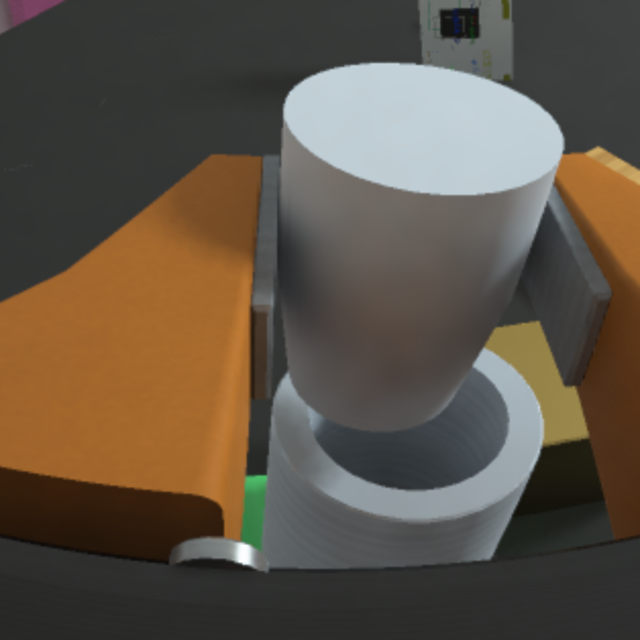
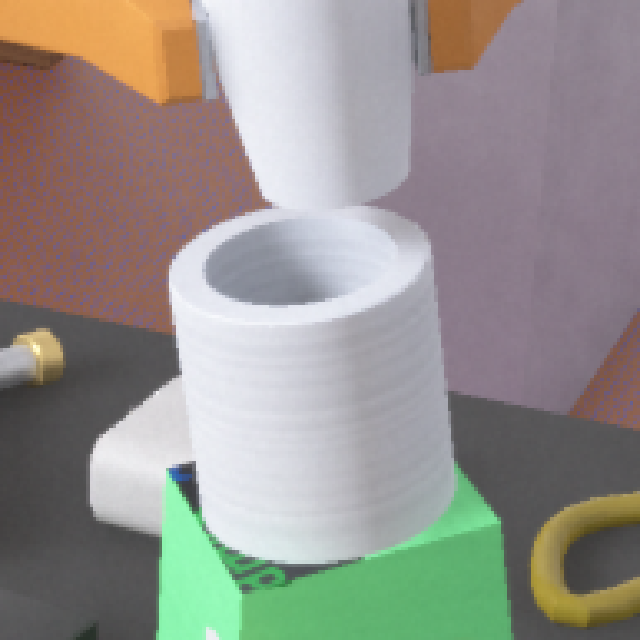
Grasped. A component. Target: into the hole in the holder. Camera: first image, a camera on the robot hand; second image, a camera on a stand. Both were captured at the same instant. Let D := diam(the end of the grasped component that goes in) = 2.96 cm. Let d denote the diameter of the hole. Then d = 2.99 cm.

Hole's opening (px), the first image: (410, 412)
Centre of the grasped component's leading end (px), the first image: (373, 369)
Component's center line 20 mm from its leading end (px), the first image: (398, 259)
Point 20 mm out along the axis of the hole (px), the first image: (431, 319)
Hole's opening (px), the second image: (299, 260)
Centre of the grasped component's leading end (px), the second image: (334, 176)
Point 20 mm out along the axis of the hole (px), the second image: (284, 142)
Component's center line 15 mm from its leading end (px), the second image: (320, 87)
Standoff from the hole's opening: 12 mm
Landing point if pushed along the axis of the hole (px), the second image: (343, 247)
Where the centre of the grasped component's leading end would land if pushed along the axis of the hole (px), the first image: (363, 423)

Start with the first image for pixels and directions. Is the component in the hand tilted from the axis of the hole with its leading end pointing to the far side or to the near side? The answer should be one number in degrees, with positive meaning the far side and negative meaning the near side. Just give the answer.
-0.6

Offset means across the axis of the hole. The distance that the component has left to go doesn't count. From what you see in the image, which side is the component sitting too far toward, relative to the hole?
The left

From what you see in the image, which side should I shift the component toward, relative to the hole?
The right

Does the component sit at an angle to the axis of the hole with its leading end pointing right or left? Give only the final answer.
Left

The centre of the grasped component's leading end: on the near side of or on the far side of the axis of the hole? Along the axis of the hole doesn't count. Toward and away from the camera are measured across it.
Near side

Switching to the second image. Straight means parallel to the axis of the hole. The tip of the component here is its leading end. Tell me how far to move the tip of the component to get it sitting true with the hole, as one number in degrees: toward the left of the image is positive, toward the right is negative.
2.1°
